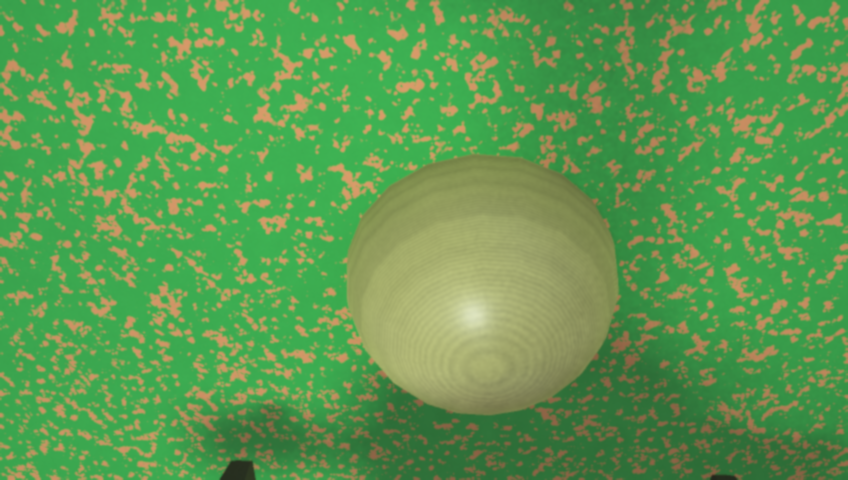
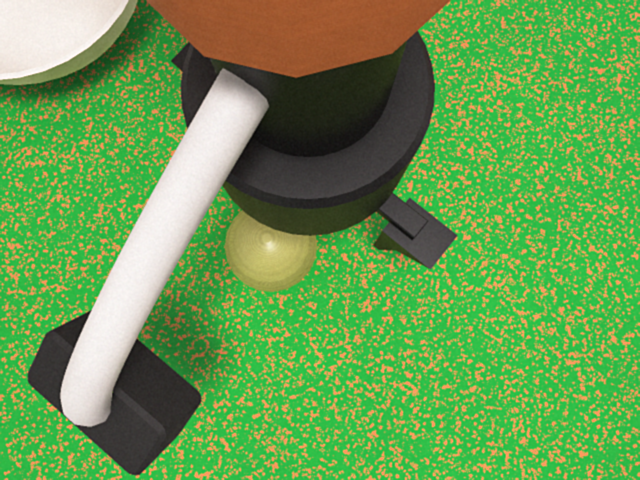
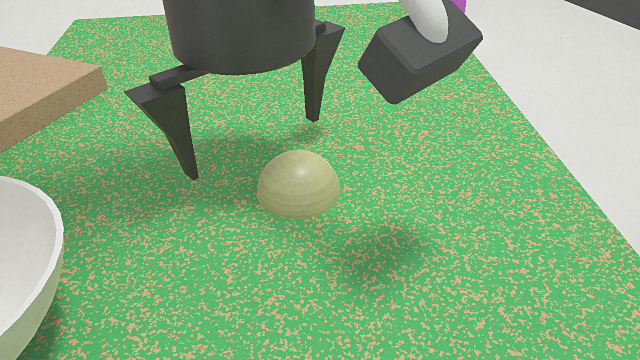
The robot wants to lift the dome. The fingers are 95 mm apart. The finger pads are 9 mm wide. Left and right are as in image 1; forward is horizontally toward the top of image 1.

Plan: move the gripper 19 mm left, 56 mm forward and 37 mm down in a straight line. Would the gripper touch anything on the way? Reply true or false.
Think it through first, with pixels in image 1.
Path of the gripper's tip: (480, 479) to (394, 160)
Height above the table: 17 mm to -20 mm
After 33 mm, a finger hits the table at (198, 306).
Answer: true
